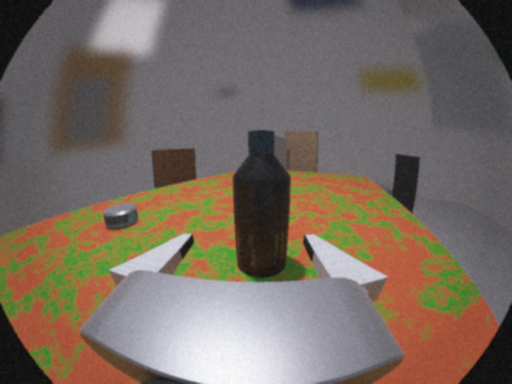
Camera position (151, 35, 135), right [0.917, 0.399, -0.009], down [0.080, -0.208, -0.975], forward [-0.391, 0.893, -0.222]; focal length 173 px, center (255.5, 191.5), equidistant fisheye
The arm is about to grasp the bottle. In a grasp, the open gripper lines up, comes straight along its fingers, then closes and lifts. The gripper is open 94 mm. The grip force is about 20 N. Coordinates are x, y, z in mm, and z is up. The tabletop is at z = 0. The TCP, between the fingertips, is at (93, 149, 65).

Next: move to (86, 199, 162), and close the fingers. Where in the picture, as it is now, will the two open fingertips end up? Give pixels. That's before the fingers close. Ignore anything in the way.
(215, 128) and (306, 127)

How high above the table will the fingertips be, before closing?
162 mm

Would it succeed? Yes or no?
No

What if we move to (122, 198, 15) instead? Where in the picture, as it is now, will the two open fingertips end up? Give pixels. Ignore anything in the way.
(249, 263) and (328, 259)

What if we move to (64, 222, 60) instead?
(215, 213) and (289, 213)
